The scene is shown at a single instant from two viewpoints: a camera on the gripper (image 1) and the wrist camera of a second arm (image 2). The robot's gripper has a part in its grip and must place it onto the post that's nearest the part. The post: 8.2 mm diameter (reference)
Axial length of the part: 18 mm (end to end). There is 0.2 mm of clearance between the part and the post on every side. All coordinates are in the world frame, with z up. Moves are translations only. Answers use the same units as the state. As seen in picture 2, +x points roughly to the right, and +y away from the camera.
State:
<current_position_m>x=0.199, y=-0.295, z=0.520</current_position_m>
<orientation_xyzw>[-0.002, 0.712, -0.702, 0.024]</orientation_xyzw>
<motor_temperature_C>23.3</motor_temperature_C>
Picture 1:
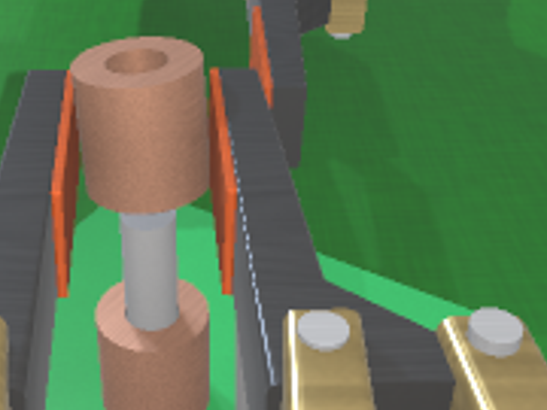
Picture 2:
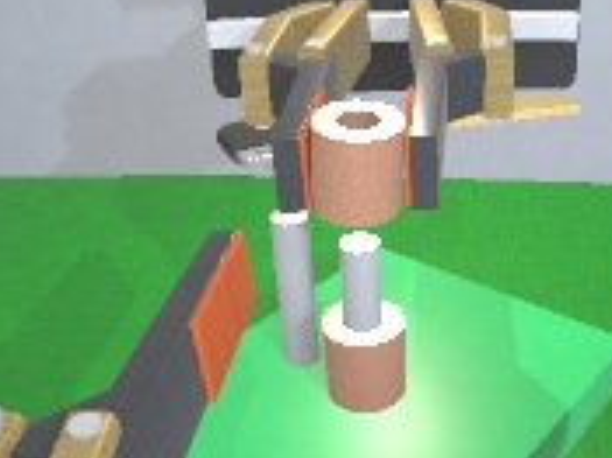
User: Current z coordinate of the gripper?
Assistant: 0.520 m

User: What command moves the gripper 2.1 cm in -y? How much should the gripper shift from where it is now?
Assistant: x=0.000, y=-0.021, z=0.000
